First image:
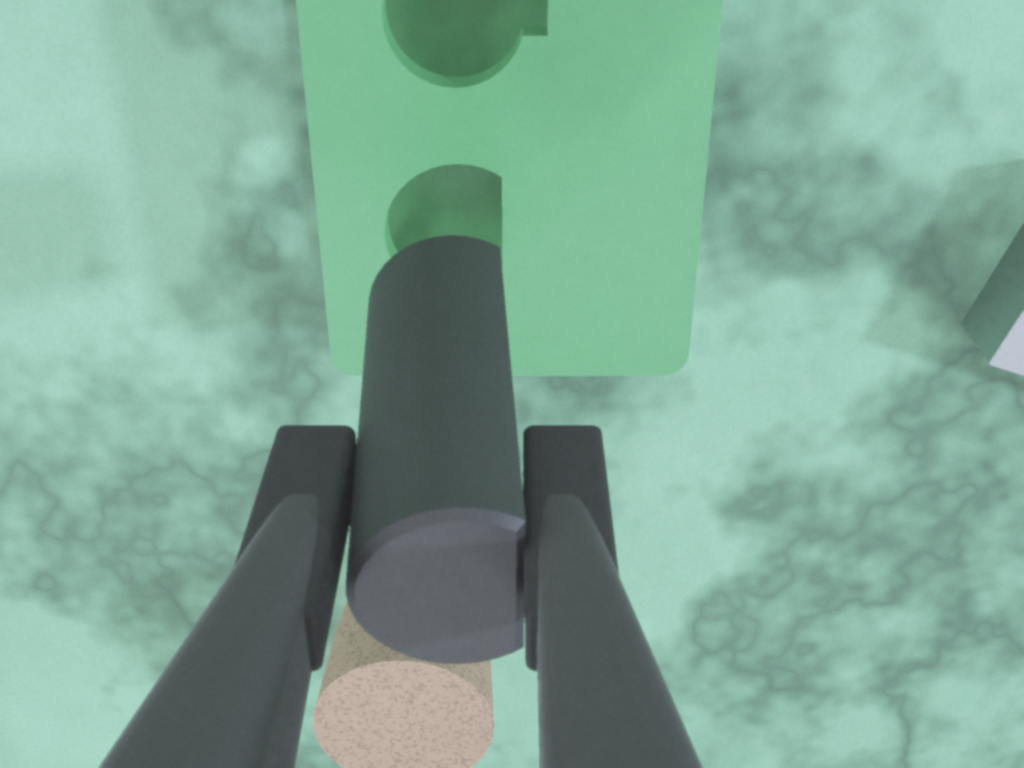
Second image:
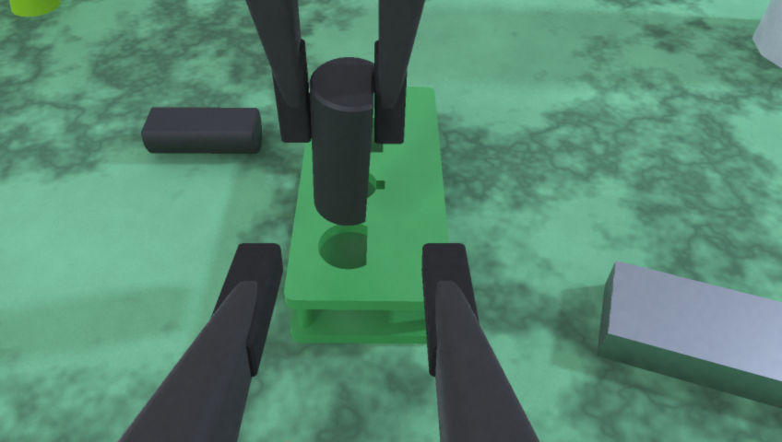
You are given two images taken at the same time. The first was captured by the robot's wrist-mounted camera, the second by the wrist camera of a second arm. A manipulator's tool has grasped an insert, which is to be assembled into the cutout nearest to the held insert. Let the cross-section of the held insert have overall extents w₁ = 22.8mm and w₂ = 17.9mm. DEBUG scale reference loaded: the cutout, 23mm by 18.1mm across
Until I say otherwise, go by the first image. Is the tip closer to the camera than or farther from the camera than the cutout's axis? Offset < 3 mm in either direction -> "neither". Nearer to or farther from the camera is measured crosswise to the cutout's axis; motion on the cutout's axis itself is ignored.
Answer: neither
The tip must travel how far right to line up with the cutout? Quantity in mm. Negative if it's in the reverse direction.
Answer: 0
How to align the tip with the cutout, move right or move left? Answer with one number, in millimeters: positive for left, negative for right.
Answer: 0
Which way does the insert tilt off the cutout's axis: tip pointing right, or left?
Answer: left
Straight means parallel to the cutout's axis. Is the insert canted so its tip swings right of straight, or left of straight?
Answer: Left
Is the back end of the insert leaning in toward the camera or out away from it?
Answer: away
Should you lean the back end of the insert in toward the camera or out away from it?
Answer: toward
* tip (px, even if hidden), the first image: x=452, y=304
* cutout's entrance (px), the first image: x=459, y=235
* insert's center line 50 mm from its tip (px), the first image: x=459, y=578
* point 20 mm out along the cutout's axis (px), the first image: x=453, y=294
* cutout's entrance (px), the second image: x=349, y=245
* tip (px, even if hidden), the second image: x=347, y=200
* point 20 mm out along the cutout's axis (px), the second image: x=347, y=207
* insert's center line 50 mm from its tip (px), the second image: x=350, y=87
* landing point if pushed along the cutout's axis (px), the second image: x=349, y=245
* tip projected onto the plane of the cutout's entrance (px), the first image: x=459, y=234
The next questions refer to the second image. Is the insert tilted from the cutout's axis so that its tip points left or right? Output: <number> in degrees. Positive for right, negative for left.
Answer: -3
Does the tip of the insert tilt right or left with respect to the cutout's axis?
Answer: left
